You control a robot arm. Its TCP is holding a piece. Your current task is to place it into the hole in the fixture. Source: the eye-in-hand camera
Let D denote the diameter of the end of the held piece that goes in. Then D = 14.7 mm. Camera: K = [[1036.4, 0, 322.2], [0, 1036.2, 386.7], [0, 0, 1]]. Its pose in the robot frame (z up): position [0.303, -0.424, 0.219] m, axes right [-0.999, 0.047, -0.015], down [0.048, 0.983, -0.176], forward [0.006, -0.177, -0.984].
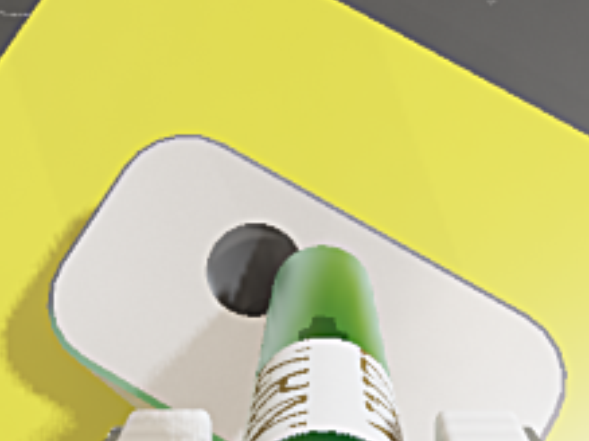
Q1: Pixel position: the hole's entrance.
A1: (254, 269)

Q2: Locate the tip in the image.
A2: (322, 292)

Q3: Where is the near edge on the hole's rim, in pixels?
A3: (262, 316)

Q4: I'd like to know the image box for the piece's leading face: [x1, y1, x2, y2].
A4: [278, 249, 367, 335]

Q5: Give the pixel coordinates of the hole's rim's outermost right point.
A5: (302, 261)

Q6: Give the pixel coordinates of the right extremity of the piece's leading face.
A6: (366, 286)

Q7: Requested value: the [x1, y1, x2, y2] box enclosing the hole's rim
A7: [206, 223, 303, 316]

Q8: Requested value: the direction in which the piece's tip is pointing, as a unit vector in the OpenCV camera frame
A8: [0.00, -0.32, 0.95]

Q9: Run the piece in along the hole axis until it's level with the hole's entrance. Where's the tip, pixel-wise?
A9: (323, 309)

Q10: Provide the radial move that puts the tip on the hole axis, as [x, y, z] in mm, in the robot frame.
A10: [10.6, -7.0, 0.0]

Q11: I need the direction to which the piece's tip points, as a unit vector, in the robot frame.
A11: [-0.01, -0.48, -0.88]

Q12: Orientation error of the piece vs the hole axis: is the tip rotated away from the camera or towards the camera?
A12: Away

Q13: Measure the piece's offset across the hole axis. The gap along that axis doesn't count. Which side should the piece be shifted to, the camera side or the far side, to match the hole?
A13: The far side, 8.3 mm.

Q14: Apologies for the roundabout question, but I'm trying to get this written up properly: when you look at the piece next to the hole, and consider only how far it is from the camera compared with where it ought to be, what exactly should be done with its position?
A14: Move it farther from the camera

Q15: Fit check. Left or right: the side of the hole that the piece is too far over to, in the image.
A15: Right

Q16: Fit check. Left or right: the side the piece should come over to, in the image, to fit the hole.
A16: Left

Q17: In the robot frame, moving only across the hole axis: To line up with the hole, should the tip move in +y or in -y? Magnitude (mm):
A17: 7.0 mm -y

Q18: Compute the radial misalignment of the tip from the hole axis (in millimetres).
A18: 12.7
